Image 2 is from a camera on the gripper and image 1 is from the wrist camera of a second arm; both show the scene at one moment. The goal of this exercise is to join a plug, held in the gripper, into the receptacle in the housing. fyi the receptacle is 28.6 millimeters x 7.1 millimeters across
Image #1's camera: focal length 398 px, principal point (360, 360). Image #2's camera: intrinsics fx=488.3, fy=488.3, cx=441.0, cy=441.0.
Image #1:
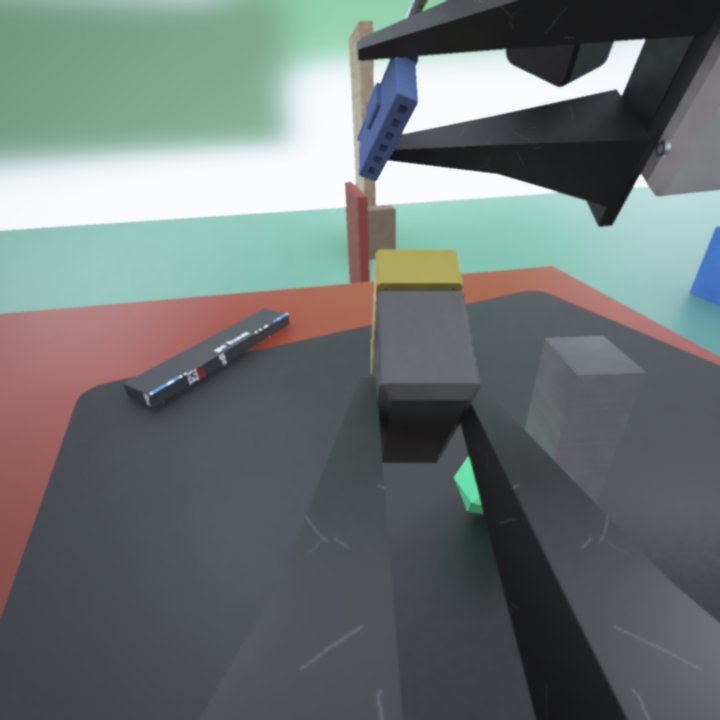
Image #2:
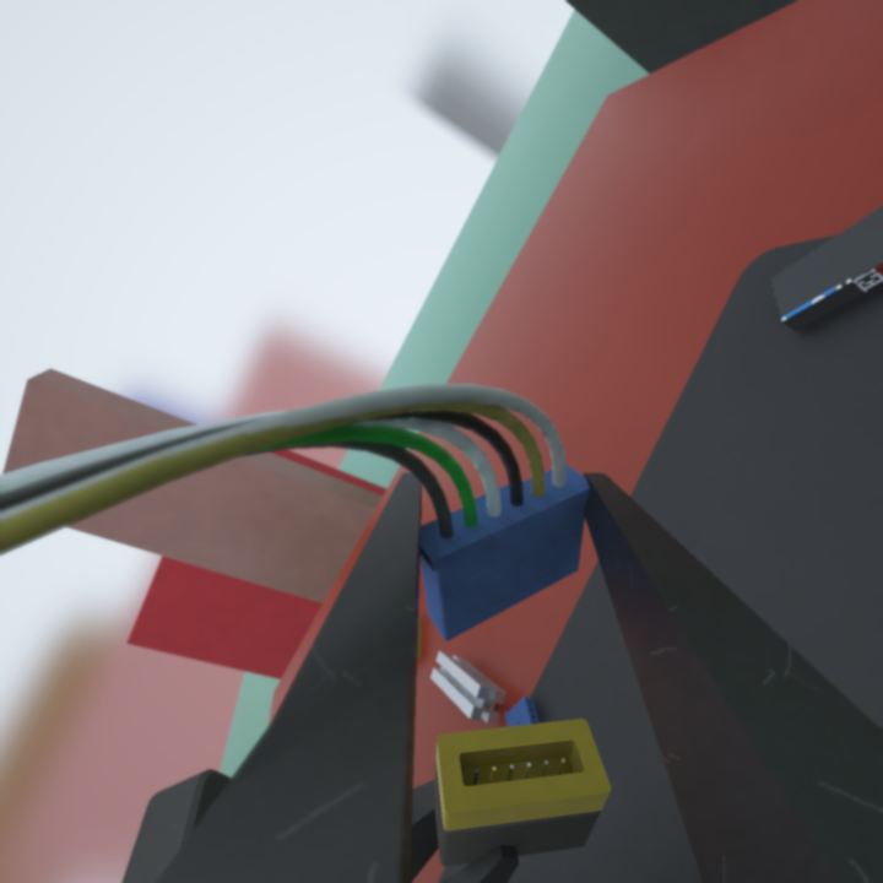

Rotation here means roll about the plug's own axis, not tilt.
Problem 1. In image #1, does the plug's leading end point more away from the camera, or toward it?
Toward

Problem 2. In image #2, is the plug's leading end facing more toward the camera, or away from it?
Away

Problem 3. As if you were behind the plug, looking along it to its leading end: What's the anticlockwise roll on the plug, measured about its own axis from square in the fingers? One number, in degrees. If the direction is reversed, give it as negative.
28.2

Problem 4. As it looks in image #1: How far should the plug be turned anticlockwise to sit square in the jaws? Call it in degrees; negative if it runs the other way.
28.2
